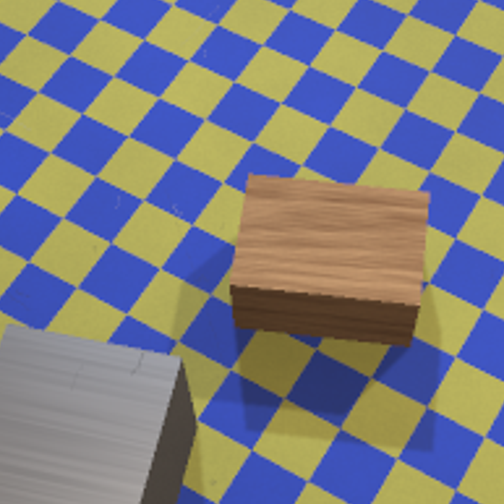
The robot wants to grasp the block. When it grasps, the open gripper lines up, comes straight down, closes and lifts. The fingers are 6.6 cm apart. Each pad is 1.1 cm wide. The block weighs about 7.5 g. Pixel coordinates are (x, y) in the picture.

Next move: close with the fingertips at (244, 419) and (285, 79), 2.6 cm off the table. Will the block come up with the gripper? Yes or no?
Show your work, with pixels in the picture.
Way in: clear.
Between the pads: nothing. They close 1.0 cm short of it.
Answer: No
